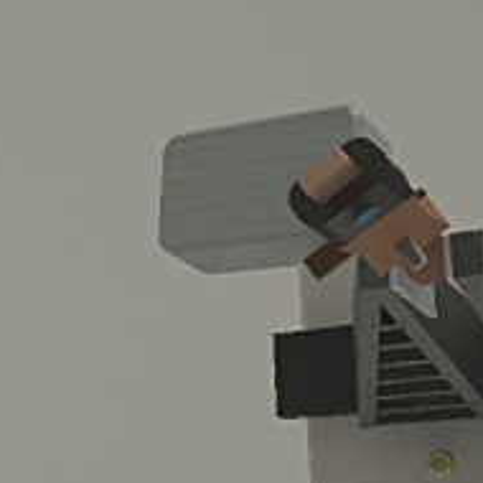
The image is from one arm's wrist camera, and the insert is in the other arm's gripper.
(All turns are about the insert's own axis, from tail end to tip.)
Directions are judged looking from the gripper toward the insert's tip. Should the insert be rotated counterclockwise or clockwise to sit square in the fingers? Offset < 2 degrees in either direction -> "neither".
counterclockwise
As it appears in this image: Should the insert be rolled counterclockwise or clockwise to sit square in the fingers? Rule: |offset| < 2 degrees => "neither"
clockwise
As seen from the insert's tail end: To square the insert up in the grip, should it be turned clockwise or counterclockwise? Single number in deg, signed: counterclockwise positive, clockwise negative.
+30
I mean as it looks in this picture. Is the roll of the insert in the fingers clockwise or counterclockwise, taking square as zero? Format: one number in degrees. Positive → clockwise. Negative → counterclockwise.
-30
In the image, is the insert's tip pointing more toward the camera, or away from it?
toward
